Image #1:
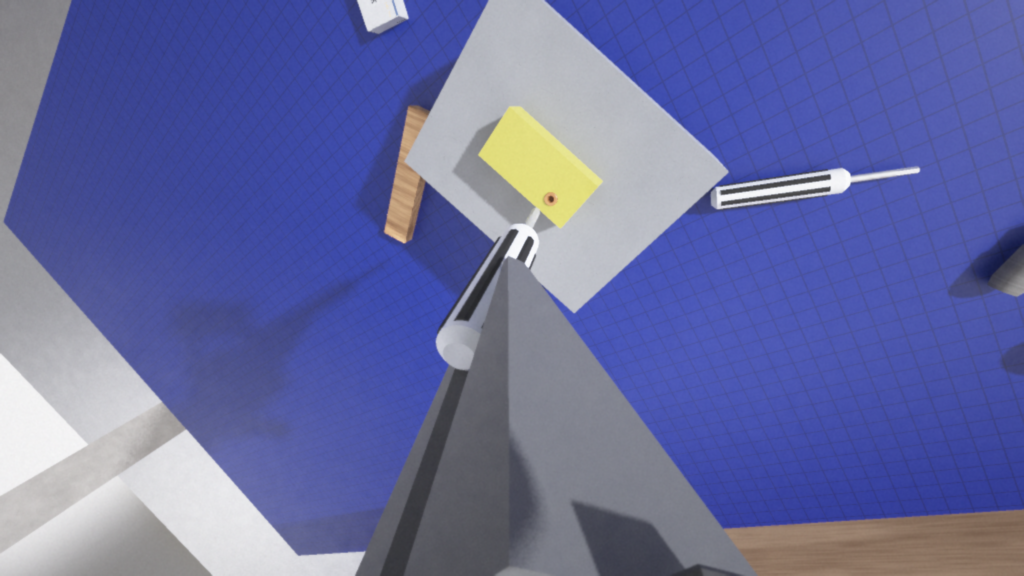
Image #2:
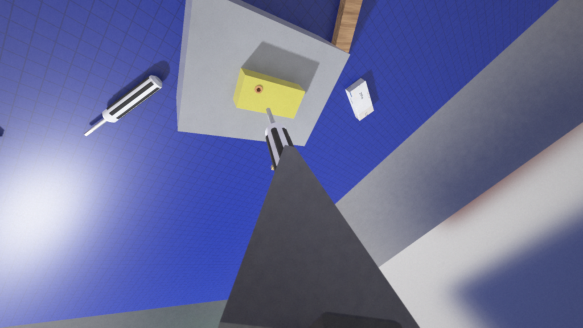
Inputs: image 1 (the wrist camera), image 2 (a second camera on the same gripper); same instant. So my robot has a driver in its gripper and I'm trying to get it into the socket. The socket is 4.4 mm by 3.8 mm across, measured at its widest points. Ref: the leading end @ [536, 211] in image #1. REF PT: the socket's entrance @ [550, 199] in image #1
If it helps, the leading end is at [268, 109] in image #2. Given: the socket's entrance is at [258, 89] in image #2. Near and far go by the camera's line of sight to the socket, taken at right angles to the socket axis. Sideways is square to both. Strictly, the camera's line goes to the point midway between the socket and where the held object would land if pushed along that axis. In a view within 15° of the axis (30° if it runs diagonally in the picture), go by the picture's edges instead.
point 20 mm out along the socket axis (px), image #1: [540, 207]
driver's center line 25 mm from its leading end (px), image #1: [525, 231]
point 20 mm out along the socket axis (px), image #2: [265, 99]
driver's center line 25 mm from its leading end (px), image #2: [273, 124]
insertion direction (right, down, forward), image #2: [-0.37, -0.65, 0.66]
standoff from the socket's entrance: 33.0 mm
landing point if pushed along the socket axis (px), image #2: [257, 91]
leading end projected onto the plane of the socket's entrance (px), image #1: [553, 197]

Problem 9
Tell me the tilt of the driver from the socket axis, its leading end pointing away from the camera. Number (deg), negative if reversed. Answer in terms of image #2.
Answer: 7

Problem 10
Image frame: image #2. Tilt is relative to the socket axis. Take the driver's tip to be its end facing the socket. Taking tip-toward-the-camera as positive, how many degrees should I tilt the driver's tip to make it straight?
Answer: 7 degrees

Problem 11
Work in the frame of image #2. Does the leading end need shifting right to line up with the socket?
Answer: yes

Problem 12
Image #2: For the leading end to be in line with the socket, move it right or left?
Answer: right

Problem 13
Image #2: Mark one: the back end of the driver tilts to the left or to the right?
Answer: left

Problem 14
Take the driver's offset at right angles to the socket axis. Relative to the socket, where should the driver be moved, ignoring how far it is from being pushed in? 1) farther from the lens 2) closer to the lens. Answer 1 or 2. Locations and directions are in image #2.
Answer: 2

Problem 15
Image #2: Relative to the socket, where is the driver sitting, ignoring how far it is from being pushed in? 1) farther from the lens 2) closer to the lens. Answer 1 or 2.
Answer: 1

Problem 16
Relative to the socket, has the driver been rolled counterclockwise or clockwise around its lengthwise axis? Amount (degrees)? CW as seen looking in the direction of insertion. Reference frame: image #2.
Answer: Unclear from this view: probably between 23 deg clockwise and 10 deg counterclockwise. A closer look or another angle would help.
